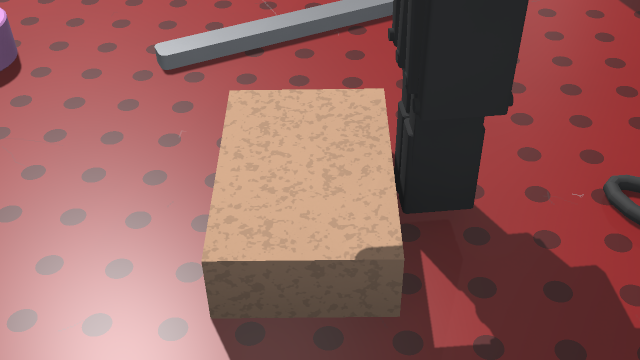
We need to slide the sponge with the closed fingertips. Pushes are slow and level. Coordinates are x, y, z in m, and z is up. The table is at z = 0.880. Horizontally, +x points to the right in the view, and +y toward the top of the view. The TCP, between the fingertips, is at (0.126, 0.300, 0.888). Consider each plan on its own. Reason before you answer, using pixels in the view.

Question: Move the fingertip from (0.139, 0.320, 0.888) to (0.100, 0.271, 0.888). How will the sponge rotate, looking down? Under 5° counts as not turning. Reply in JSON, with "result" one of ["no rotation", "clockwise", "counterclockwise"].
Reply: Center of mass: (305, 191)
Path: (458, 160) to (367, 250)
Looking along the push, its line passes 0.032 m left of the center of mass.
Pushing on the left turns it clockwise.
Answer: {"result": "clockwise"}

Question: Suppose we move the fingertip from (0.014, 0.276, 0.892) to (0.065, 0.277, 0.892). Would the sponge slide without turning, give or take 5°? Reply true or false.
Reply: Center of mass: (305, 191)
Path: (121, 234) to (265, 229)
Looking along the push, its line passes 0.017 m right of the center of mass.
Pushing on the right turns it counterclockwise.
Answer: false

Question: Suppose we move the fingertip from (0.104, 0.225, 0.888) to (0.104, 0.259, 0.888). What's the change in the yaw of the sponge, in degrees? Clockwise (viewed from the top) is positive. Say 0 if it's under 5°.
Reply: Center of mass: (305, 191)
Path: (386, 358) to (379, 273)
Looking along the push, its line passes 0.025 m right of the center of mass.
Pushing on the right turns it counterclockwise.
Answer: -10
